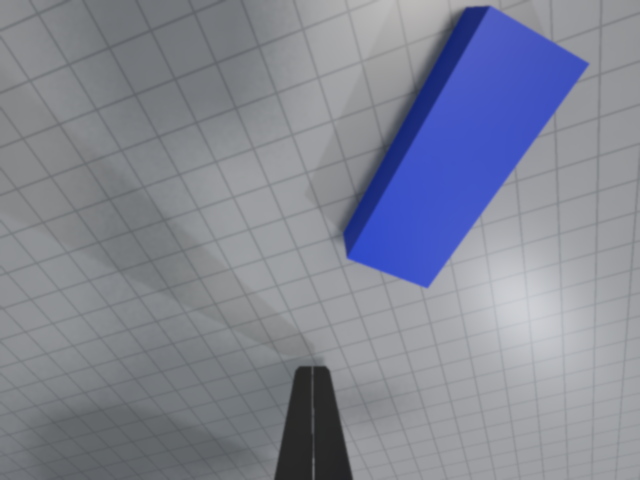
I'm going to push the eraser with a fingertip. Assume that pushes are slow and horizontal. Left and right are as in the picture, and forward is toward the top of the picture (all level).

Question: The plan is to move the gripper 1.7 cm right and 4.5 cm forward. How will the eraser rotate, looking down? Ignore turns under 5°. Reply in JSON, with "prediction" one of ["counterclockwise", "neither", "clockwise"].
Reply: {"prediction": "neither"}

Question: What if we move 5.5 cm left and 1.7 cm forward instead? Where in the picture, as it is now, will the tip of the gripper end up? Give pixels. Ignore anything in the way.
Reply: (115, 331)
